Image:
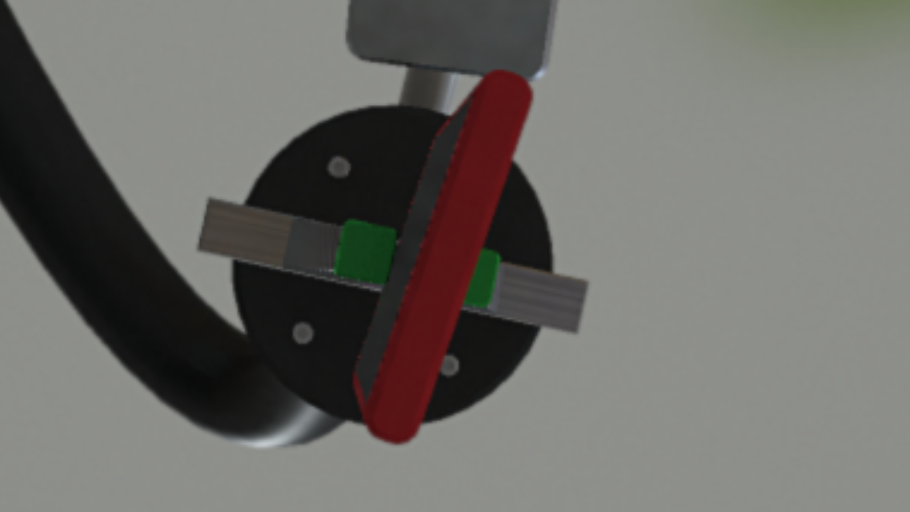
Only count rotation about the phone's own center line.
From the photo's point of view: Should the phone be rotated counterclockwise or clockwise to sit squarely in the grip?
counterclockwise
